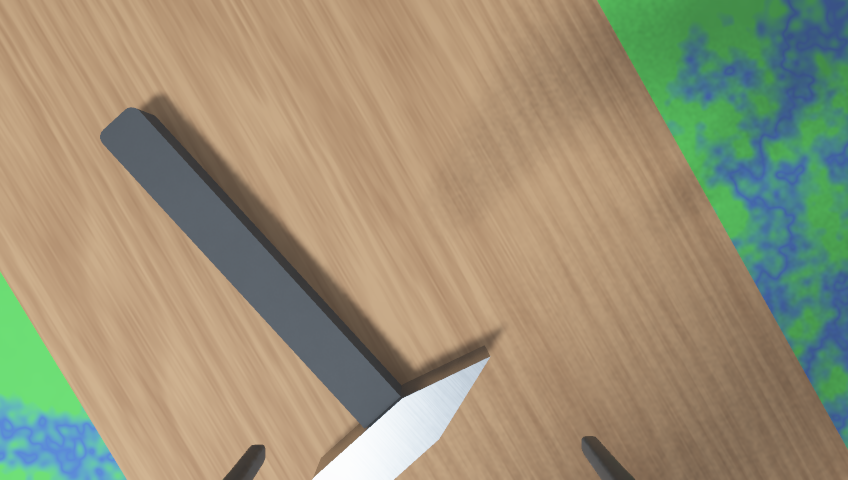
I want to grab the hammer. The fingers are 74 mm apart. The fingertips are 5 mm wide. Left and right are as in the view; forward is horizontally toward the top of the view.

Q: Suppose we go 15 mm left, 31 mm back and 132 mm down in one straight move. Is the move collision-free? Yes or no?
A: No
